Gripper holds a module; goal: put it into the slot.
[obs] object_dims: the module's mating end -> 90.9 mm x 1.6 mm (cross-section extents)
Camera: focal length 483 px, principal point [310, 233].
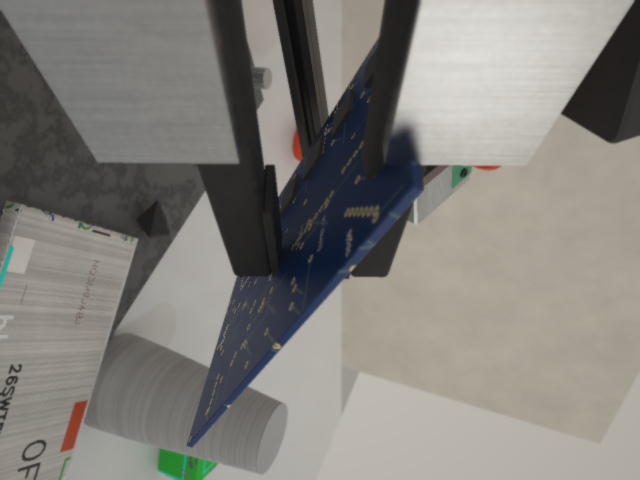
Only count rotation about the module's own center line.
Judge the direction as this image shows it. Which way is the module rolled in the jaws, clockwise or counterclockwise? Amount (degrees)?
Clockwise, 27.5 deg
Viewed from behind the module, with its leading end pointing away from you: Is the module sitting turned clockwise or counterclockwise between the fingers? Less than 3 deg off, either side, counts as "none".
Clockwise
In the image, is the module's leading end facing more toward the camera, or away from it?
Away
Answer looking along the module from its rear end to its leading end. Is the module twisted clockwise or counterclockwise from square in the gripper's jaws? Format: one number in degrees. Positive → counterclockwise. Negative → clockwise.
-27.5
